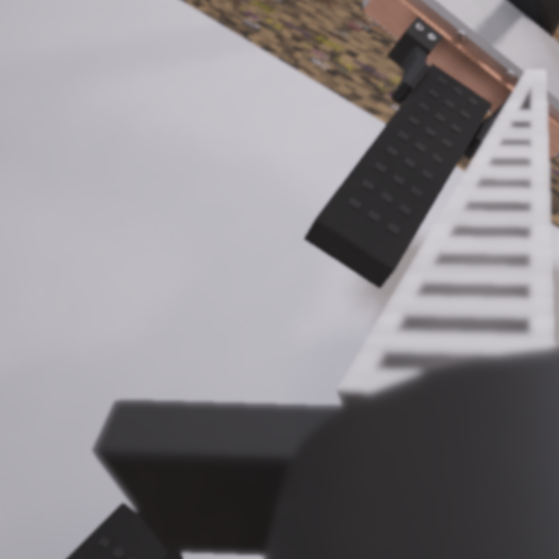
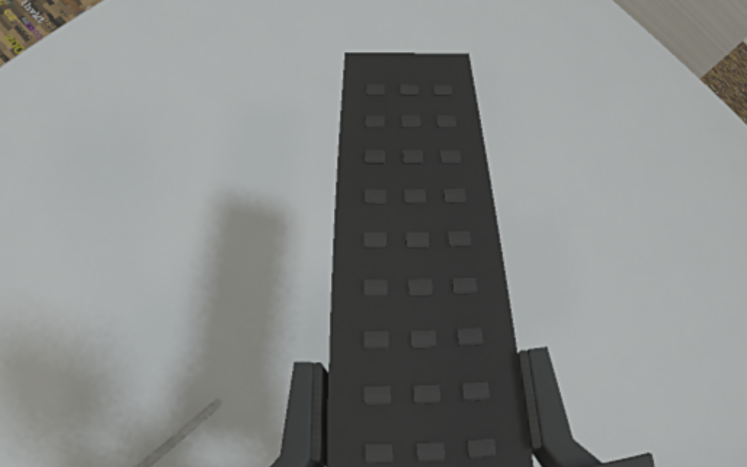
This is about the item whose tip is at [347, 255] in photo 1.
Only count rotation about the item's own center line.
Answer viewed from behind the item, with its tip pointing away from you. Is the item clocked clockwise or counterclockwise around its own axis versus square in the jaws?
clockwise

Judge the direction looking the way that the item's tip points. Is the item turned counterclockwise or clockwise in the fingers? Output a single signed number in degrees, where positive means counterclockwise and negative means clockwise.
-6
